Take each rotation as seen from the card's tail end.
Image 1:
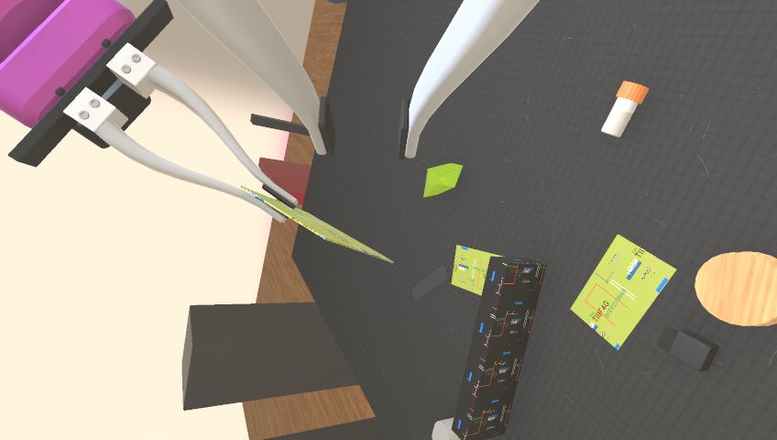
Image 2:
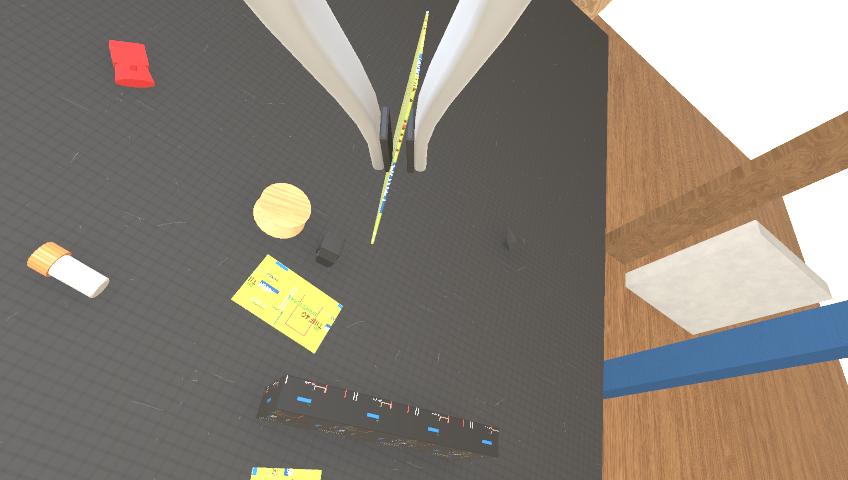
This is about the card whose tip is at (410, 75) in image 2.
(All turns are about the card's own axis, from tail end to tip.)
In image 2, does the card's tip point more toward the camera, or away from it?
away

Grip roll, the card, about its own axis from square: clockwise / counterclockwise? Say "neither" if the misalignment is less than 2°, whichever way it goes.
clockwise
